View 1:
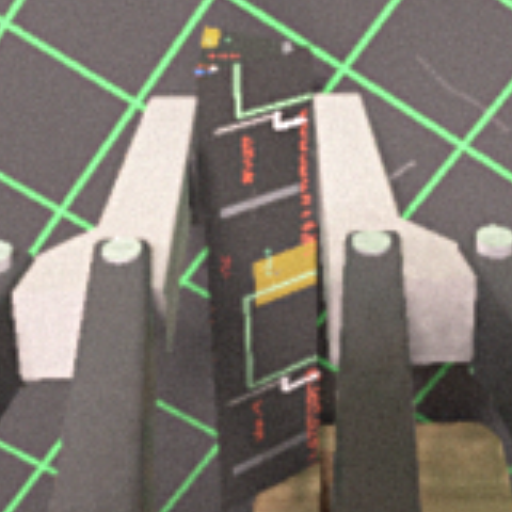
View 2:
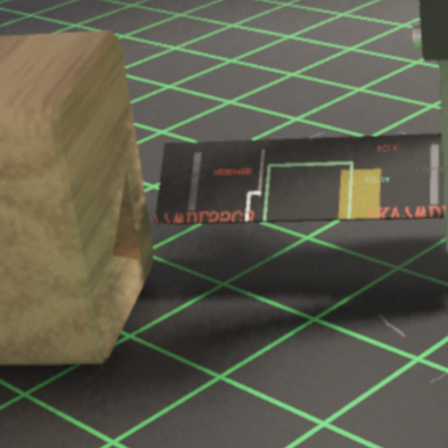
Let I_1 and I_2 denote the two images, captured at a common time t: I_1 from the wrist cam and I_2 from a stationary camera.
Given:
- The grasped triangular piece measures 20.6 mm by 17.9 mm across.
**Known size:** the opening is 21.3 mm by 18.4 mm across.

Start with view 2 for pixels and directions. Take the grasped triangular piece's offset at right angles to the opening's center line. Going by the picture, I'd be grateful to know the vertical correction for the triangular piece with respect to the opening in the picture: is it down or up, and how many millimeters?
Down, 7 mm
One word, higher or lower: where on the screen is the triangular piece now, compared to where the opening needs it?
higher
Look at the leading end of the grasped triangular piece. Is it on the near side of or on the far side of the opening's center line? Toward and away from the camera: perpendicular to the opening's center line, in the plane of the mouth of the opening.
Far side
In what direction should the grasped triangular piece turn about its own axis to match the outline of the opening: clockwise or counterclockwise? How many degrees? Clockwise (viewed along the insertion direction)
Clockwise, 3 deg
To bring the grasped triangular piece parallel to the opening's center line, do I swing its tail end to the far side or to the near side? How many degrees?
0 deg
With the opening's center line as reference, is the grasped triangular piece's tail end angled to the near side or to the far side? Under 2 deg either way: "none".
none
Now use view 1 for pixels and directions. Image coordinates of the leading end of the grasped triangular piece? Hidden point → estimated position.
(255, 467)
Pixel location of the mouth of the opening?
(351, 487)
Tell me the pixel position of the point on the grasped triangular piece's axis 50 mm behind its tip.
(246, 235)
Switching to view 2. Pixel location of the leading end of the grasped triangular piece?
(165, 196)
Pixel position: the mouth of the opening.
(127, 229)
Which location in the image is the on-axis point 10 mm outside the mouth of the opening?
(173, 227)
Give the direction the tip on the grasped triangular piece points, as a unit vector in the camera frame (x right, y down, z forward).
[-0.98, 0.01, 0.18]
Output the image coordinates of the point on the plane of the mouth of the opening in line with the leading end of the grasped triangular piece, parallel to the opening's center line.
(146, 197)
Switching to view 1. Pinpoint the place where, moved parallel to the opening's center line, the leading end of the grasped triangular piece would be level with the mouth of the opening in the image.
(256, 485)
